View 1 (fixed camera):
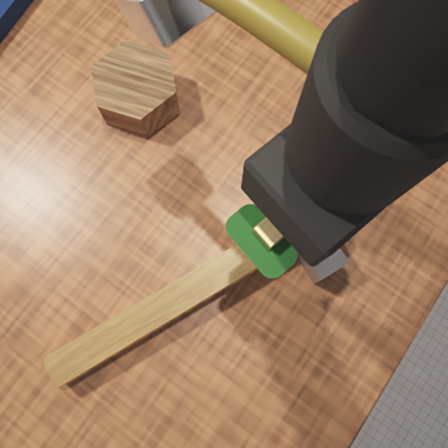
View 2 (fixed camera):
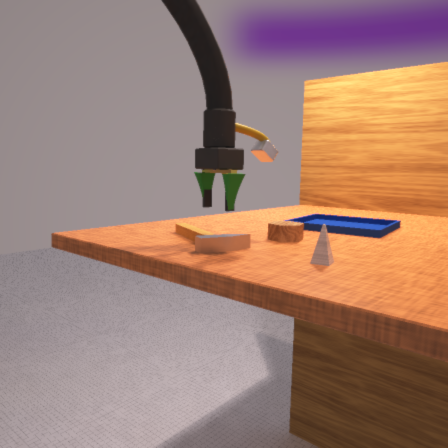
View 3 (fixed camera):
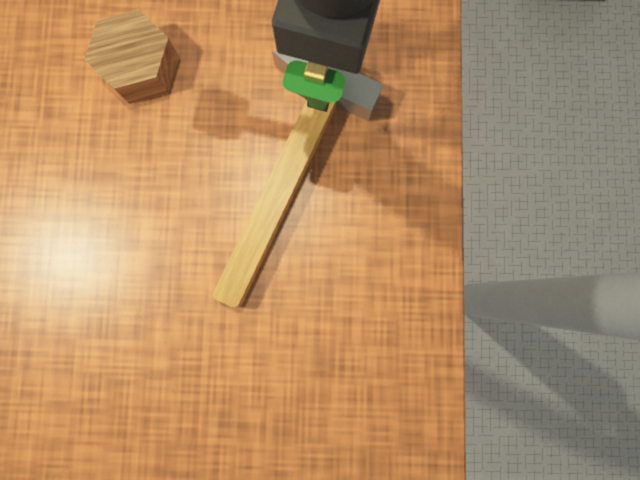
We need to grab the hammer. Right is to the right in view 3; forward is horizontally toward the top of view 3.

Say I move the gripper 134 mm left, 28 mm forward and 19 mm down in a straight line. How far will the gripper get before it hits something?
All the way
